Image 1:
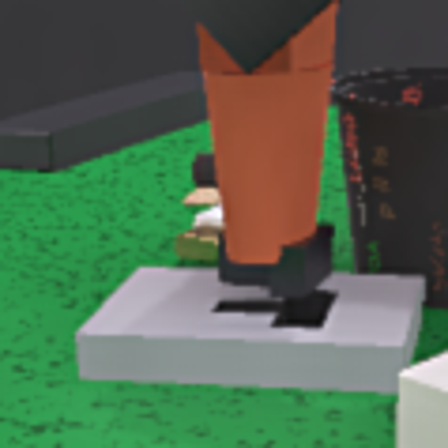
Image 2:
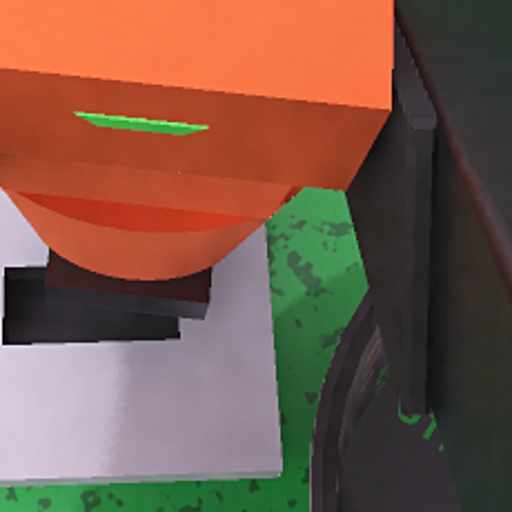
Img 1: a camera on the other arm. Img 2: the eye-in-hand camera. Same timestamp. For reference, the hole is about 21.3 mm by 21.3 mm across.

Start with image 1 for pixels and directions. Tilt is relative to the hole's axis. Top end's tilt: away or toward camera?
away

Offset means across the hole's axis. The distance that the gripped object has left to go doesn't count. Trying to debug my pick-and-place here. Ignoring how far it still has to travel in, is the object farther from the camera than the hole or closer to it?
Farther
